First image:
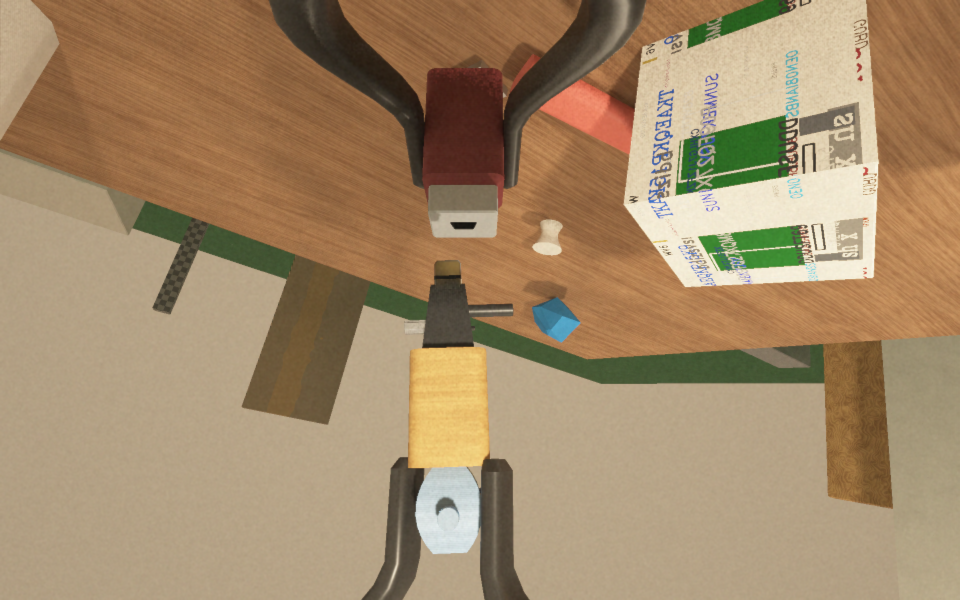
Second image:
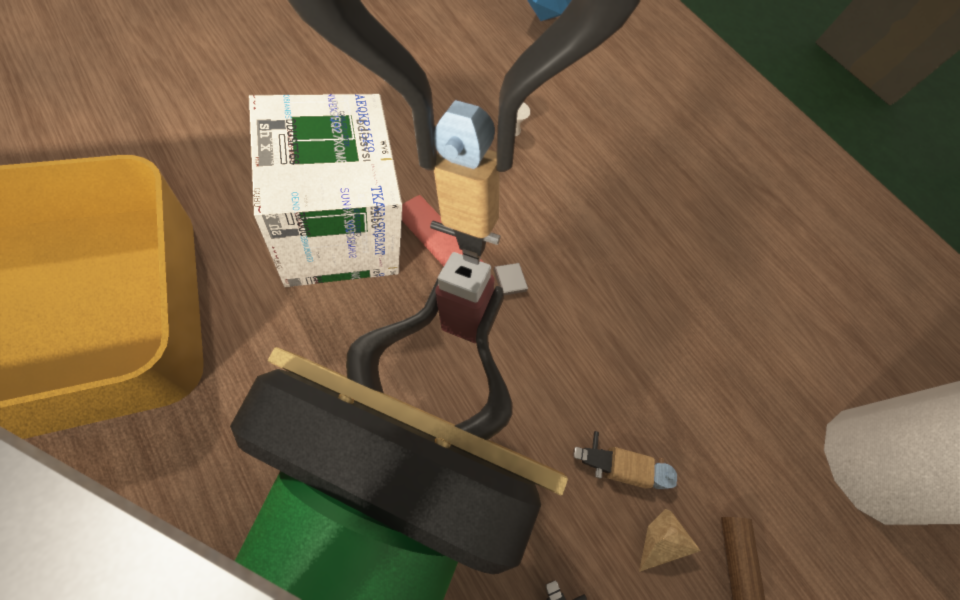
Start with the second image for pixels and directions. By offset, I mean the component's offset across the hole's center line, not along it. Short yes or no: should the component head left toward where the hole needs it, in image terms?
Yes
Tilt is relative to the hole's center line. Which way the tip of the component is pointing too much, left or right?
It points too much to the right.
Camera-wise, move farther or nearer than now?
Farther
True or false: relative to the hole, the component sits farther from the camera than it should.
False
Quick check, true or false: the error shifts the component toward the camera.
True
